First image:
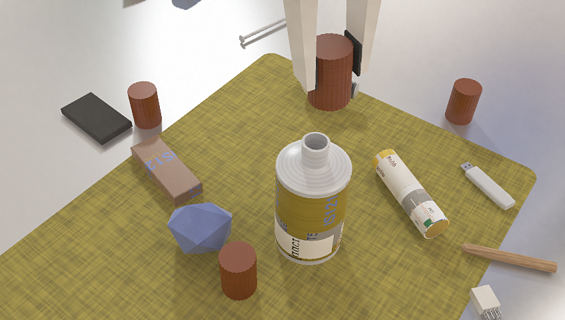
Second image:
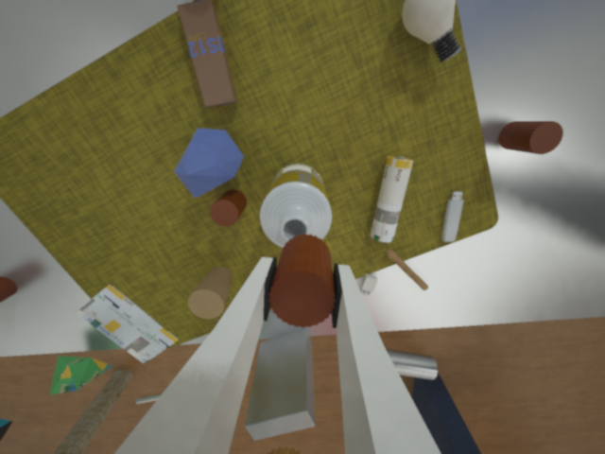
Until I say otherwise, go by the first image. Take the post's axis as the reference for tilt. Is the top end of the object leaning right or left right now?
Left
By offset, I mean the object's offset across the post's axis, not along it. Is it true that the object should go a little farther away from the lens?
No
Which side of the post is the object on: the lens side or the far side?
the far side
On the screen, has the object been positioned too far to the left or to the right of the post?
It has been positioned too far to the right.
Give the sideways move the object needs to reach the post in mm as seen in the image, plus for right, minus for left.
-4 mm
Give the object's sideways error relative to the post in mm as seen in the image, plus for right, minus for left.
+4 mm
